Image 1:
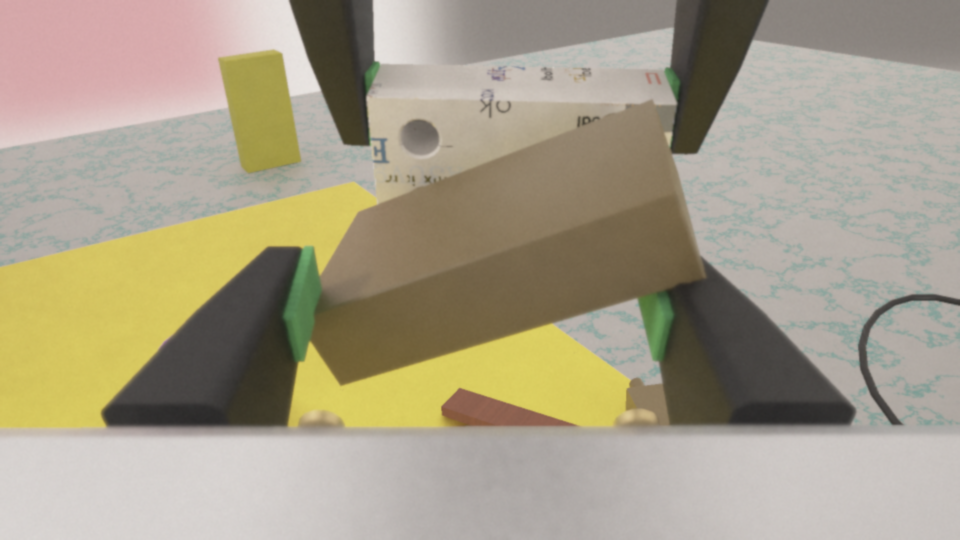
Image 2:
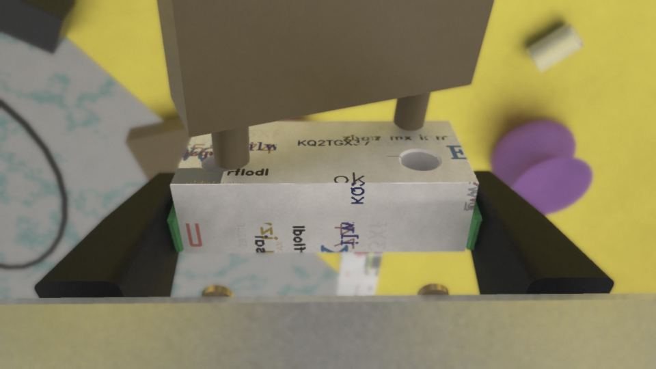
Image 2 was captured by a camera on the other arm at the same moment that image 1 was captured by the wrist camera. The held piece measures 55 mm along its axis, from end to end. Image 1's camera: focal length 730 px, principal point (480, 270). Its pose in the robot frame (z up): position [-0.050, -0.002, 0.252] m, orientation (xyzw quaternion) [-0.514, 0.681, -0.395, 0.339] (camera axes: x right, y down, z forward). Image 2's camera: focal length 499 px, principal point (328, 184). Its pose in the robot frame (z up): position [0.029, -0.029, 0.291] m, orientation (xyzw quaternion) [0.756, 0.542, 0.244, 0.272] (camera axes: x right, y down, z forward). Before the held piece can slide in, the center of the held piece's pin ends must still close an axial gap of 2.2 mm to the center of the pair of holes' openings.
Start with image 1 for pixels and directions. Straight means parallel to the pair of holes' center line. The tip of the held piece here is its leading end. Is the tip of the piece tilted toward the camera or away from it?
away
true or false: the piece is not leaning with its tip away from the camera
false
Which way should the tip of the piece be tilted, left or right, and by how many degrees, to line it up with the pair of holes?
Left, 4 degrees
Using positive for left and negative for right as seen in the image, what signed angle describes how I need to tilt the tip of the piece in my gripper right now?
4°
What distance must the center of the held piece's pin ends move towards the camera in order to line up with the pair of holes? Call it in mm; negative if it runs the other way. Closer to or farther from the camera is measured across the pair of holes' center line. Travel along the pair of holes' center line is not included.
5
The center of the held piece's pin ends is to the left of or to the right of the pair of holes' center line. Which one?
Left
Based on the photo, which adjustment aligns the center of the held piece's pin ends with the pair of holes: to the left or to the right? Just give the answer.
Right
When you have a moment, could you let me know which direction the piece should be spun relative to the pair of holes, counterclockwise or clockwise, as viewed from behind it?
Clockwise
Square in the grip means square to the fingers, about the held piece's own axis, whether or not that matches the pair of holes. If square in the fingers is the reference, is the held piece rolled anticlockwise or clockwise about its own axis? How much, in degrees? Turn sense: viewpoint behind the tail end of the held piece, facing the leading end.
25° anticlockwise
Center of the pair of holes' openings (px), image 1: (523, 141)
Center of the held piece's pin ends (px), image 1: (515, 166)
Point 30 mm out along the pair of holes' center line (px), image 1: (522, 213)
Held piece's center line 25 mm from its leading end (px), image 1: (505, 217)
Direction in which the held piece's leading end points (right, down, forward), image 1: [0.12, -0.51, 0.85]
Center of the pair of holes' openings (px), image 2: (320, 160)
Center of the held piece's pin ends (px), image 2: (326, 141)
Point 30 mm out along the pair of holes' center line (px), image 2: (319, 29)
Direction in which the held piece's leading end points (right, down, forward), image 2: [-0.07, 0.78, 0.63]
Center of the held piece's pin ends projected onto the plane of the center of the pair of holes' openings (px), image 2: (326, 149)
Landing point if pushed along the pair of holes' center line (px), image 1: (515, 161)
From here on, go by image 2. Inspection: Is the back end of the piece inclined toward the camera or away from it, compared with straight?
The back end is inclined 5° toward the camera.
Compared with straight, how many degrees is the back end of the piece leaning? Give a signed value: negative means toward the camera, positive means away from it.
-5°
